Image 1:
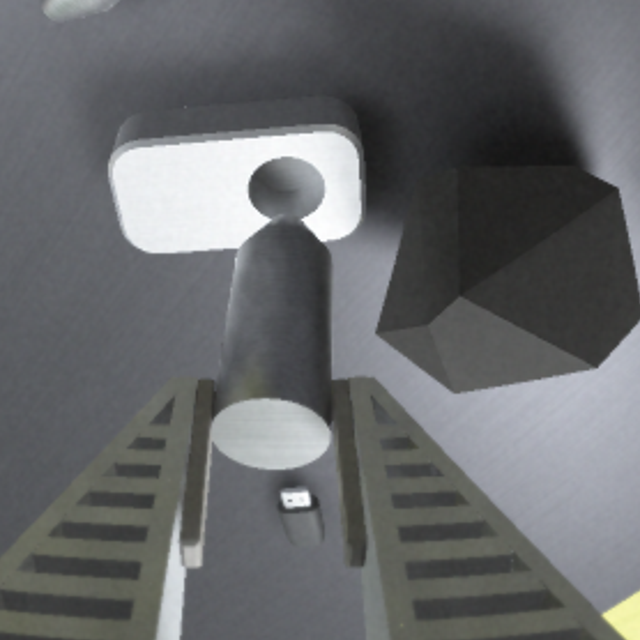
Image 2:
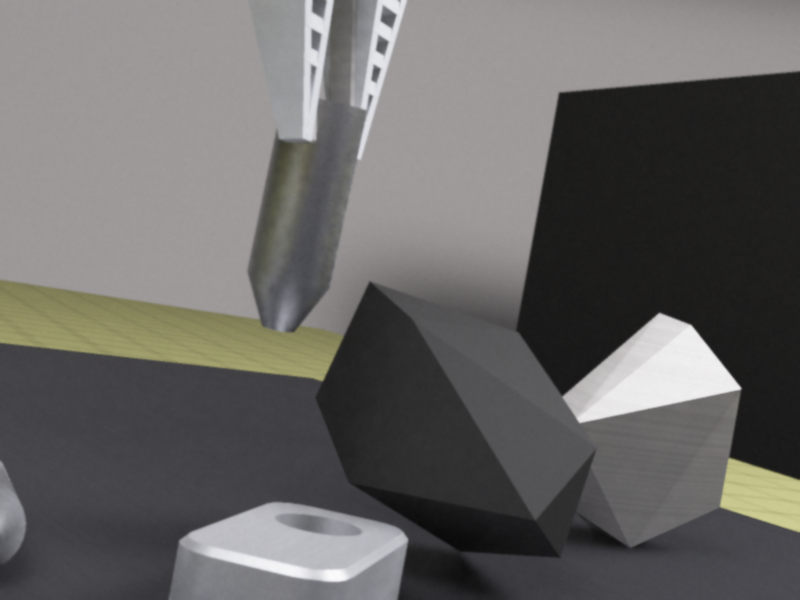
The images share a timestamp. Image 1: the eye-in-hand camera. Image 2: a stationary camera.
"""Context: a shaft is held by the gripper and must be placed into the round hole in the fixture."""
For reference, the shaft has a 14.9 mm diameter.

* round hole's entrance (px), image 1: (286, 190)
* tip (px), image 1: (287, 228)
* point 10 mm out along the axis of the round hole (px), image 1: (287, 218)
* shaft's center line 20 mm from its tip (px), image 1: (279, 317)
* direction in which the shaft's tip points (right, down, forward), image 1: [0.06, -0.57, 0.82]
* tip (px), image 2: (278, 328)
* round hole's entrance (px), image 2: (318, 524)
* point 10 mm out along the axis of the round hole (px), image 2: (328, 468)
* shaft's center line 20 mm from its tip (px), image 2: (301, 218)
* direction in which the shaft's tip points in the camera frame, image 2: [-0.21, 0.97, 0.10]
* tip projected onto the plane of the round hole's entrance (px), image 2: (246, 507)
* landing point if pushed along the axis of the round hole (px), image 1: (284, 129)
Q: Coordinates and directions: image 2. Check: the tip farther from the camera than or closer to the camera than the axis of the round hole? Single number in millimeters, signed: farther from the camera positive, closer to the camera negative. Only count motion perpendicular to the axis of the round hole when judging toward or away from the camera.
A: +5
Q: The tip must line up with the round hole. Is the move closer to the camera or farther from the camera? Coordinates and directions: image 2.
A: closer
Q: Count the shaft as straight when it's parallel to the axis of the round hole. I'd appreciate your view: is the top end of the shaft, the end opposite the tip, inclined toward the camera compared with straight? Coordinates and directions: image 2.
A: Yes
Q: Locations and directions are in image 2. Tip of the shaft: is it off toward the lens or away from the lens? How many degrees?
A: Away from the lens, 5°
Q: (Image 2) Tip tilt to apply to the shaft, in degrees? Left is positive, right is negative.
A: -2°
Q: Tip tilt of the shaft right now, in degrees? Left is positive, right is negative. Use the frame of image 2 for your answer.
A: +2°
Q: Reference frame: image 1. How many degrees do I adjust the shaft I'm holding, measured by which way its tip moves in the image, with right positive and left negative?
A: -4°
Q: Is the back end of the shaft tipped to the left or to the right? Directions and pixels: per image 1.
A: left
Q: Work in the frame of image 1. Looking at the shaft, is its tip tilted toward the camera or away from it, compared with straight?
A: toward
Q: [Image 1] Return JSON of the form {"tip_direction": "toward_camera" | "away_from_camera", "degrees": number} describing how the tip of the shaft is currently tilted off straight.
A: {"tip_direction": "toward_camera", "degrees": 4}
